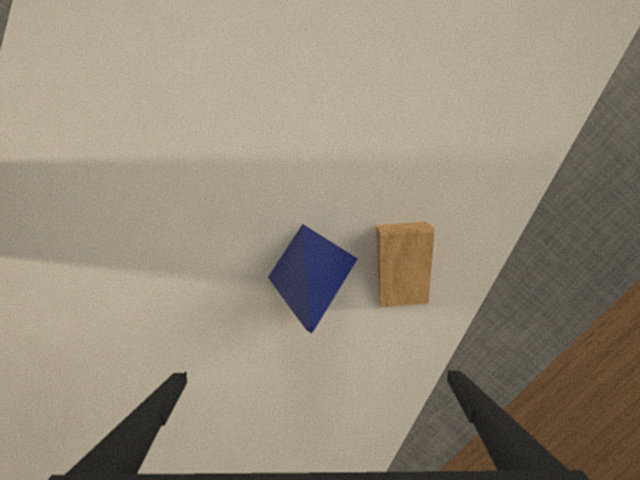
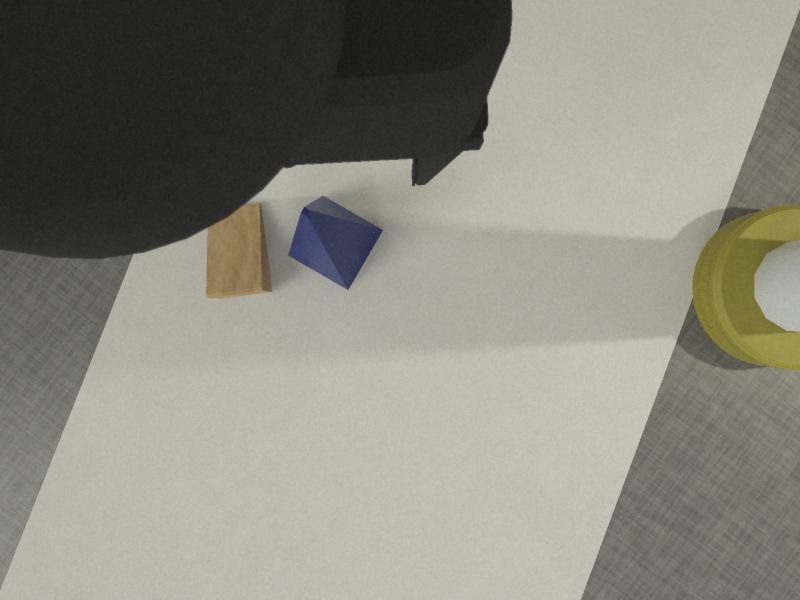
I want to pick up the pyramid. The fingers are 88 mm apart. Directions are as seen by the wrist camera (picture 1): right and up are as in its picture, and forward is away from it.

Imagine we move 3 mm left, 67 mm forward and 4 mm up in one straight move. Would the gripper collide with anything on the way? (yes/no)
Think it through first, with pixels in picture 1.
Path of the gripper's tip: (317, 376) to (313, 323)
Height above the table: 119 mm to 53 mm
Nothing is in the way.
Answer: no
